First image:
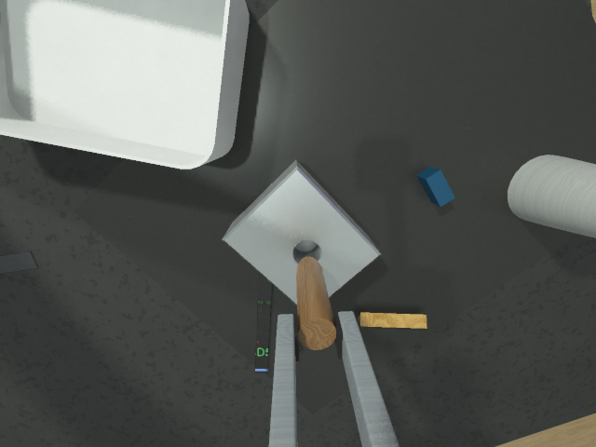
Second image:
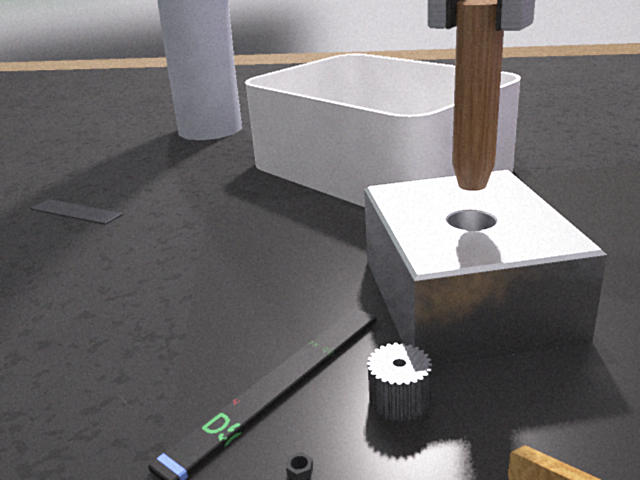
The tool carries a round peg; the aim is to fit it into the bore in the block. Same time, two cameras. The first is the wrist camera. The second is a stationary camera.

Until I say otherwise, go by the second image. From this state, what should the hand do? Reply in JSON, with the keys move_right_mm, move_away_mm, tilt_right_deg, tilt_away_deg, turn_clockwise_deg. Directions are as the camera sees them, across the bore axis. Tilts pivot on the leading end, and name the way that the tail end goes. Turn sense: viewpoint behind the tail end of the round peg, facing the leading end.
{"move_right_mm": 0.3, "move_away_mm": 0.8, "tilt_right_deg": 0, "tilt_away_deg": 0, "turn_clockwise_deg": 0}
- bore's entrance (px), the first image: [307, 253]
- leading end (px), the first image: [308, 264]
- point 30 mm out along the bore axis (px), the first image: [309, 269]
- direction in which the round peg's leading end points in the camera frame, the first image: [-0.04, -0.31, 0.95]
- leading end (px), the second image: [472, 185]
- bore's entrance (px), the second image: [471, 219]
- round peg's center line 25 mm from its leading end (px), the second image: [474, 137]
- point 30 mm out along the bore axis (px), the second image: [474, 164]
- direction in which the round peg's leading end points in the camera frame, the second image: [0.07, 0.89, 0.46]
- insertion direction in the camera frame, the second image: [0.07, 0.89, 0.46]
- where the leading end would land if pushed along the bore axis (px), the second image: [470, 220]
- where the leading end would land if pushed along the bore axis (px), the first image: [307, 254]
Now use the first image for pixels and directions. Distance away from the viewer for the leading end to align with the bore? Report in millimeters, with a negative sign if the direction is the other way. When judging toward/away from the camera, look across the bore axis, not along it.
-0.9
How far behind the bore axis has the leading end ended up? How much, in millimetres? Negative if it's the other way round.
0.9
